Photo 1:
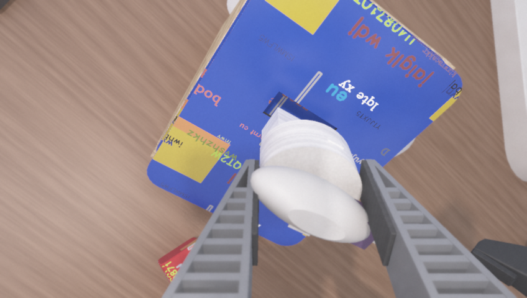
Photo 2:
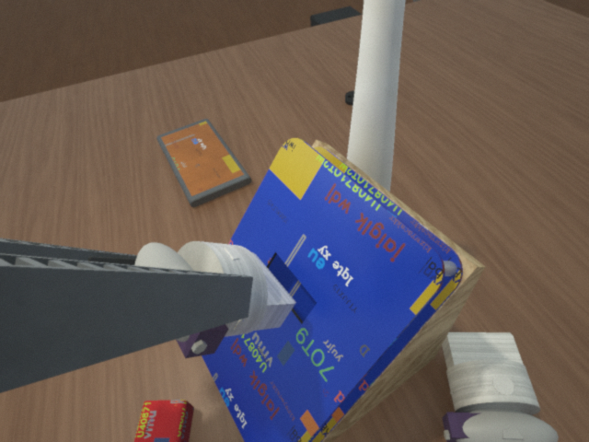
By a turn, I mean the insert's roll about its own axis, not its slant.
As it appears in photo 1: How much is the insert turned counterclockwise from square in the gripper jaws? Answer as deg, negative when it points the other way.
-31

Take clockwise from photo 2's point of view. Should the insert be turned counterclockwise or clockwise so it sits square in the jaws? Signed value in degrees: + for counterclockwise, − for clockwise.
31

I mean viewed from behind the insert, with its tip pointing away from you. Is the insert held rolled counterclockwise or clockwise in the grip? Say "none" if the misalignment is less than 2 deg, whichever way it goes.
clockwise

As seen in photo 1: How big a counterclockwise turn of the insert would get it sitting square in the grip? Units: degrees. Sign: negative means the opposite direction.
31
